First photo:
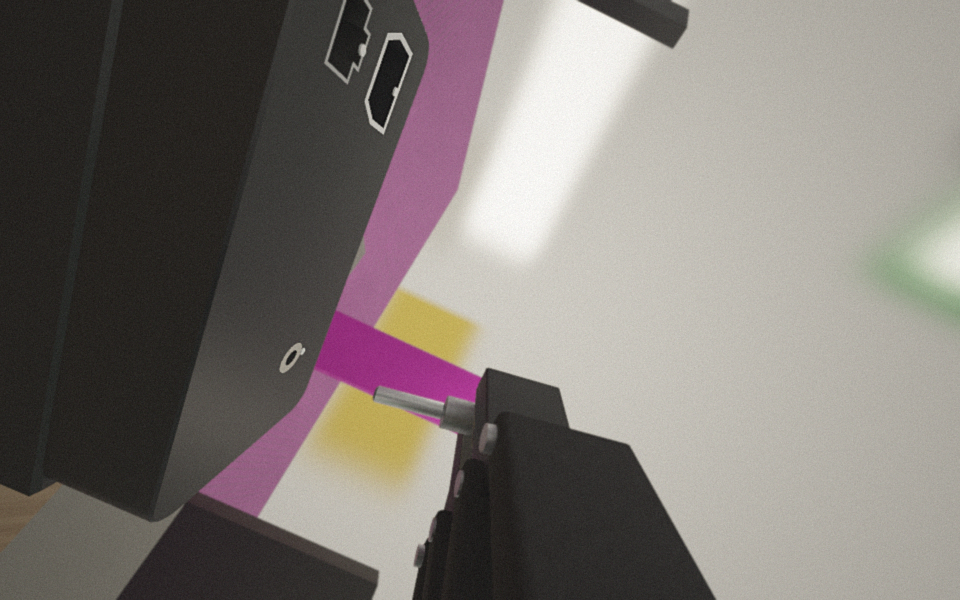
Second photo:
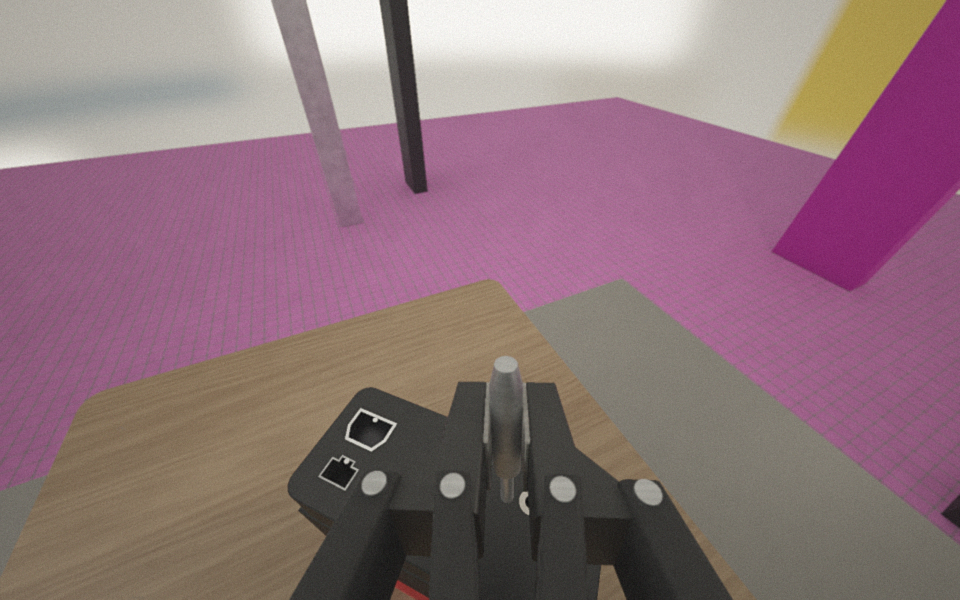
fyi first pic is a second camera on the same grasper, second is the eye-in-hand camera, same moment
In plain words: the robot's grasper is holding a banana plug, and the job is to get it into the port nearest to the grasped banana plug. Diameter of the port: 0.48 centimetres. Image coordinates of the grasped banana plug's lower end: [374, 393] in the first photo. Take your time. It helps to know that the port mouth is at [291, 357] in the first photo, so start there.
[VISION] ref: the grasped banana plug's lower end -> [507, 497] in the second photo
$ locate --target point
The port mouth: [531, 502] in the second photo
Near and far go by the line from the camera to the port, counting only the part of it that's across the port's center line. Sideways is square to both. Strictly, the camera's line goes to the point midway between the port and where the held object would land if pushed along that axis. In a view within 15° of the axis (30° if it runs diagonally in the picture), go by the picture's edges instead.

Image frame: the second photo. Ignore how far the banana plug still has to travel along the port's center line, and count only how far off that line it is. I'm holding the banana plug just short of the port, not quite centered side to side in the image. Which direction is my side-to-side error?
Leftward.
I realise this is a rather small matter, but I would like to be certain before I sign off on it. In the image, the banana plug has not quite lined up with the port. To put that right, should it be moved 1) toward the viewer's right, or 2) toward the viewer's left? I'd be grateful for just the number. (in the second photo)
1
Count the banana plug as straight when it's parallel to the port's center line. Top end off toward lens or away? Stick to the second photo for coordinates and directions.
away
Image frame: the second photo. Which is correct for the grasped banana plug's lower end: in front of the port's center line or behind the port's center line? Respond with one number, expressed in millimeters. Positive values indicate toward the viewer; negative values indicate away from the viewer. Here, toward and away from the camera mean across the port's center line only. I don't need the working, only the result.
10.4
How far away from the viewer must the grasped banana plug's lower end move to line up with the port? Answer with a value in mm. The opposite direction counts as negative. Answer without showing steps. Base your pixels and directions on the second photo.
10.4
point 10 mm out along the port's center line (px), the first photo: [323, 372]
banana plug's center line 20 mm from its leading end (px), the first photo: [451, 413]
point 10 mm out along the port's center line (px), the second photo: [533, 492]
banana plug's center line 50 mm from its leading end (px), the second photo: [506, 388]
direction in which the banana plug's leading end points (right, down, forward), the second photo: [0.05, 0.84, 0.54]
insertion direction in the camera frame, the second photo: [0.00, 0.74, 0.67]
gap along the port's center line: 27.1 mm
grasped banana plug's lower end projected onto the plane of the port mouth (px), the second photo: [502, 523]
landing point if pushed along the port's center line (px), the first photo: [273, 347]
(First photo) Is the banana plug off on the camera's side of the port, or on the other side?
the camera's side
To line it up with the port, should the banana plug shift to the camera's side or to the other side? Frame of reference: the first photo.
the other side
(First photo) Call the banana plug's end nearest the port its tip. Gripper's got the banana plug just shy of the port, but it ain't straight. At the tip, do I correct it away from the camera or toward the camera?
Away
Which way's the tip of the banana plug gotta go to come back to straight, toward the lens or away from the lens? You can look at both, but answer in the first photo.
Away
